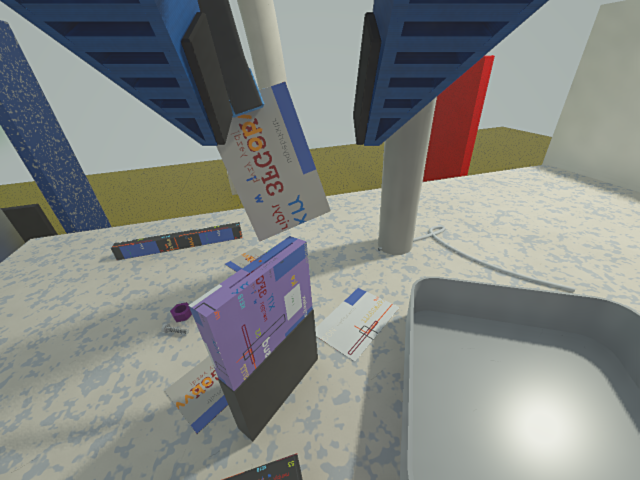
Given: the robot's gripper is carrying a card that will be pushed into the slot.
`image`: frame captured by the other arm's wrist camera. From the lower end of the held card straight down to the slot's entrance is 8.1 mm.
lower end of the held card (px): [295, 226]
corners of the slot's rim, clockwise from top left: [230, 286], [290, 243], [292, 243], [231, 287]
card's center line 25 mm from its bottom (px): [282, 191]
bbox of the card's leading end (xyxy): [261, 211, 329, 241]
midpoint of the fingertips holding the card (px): [248, 112]
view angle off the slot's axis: 55°
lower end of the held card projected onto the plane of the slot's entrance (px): [297, 236]
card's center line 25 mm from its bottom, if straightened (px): [292, 191]

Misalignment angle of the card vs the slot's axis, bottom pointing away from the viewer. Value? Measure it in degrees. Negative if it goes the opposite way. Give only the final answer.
-15

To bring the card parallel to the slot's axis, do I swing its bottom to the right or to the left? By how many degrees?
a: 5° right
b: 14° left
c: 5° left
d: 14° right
b

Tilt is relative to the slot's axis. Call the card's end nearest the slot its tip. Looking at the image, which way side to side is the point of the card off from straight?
Right

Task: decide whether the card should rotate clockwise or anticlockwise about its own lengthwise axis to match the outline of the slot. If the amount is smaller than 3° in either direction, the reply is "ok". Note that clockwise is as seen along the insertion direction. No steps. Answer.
anticlockwise

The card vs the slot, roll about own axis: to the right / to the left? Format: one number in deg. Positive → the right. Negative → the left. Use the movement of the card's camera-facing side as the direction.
-35

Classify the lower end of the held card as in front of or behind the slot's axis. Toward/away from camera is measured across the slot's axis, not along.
behind
